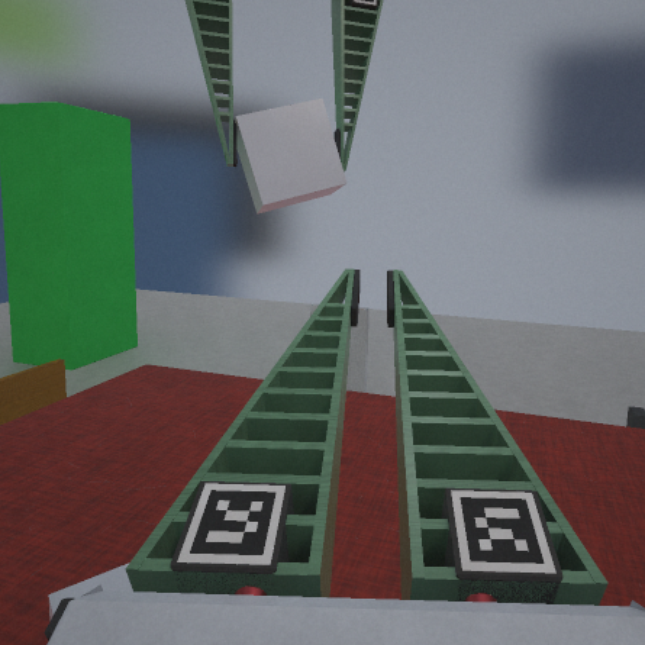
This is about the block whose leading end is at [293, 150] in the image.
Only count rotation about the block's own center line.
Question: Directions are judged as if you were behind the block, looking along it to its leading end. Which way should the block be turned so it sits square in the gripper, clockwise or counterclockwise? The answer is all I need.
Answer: counterclockwise
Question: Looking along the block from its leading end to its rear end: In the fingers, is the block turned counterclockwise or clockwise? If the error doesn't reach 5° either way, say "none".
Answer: counterclockwise
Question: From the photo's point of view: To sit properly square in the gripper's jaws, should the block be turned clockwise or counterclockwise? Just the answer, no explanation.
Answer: clockwise
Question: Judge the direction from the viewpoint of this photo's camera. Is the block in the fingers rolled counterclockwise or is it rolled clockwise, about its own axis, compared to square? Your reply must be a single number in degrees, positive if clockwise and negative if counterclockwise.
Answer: -16.3
